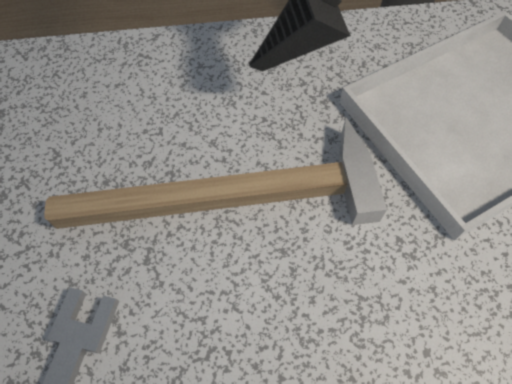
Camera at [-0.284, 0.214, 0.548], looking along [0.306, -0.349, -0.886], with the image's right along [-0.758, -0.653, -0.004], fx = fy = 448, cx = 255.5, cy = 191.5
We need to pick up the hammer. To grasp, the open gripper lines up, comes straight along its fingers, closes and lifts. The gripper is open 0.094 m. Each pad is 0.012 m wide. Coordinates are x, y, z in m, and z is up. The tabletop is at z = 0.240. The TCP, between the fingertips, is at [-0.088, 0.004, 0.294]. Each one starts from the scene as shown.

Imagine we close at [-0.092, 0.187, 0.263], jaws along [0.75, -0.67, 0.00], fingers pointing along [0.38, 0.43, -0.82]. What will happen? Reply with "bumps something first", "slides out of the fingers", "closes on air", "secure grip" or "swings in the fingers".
closes on air

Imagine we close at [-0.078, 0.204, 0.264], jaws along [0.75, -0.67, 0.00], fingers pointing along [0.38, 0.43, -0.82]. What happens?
The fingers miss it, and close on air.
